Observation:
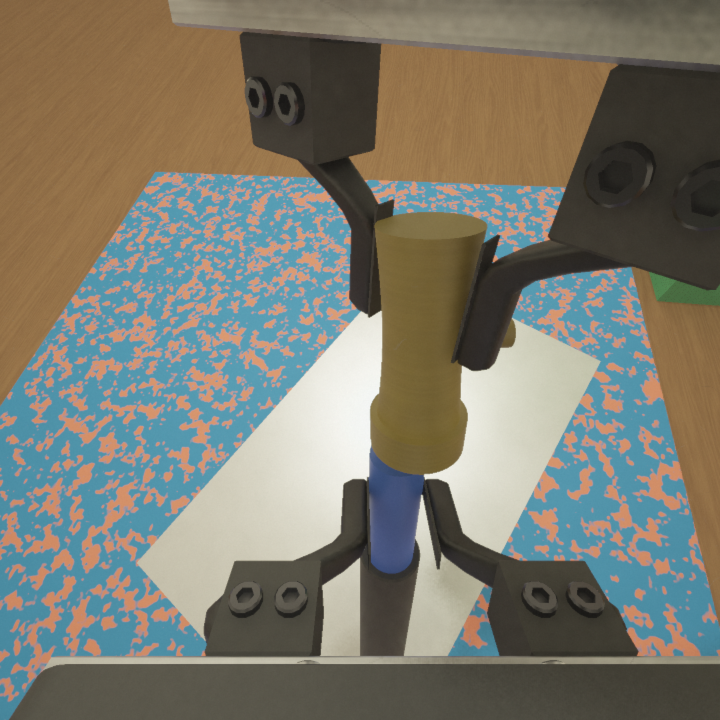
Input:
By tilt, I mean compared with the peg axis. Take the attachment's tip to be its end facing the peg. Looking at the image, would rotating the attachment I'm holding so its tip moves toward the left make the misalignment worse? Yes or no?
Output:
No
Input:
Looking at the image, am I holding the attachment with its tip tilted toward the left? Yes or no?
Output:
No
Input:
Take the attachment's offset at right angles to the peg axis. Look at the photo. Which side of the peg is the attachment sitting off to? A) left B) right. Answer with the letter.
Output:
B
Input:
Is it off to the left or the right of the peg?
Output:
right
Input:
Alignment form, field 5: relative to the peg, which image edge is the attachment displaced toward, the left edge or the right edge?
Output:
Right edge
